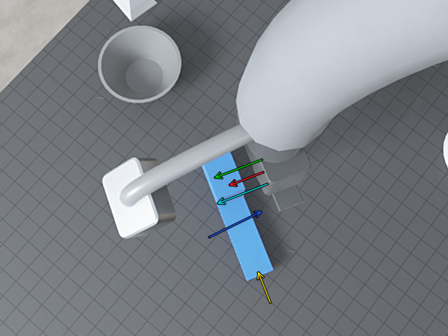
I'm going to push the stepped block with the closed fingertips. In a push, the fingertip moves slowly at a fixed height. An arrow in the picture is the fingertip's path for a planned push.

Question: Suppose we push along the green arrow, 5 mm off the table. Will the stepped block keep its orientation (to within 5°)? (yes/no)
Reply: no
